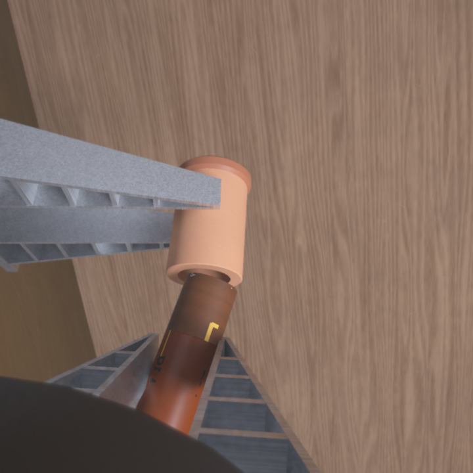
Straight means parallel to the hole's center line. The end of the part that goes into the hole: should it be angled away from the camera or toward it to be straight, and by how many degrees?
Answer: Away from the camera, 2.8°

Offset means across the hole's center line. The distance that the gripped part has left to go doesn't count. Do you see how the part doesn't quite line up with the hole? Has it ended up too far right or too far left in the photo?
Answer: It's ended up too far right.

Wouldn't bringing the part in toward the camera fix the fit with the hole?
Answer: No

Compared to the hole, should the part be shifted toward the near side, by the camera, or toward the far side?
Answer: Toward the far side, 6.2 mm.

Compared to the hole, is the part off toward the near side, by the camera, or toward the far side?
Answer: Toward the near side, 6.2 mm.

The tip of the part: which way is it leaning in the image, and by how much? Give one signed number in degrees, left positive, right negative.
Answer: -14.0°

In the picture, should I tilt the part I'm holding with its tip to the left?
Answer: Yes

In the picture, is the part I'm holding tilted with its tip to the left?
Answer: No
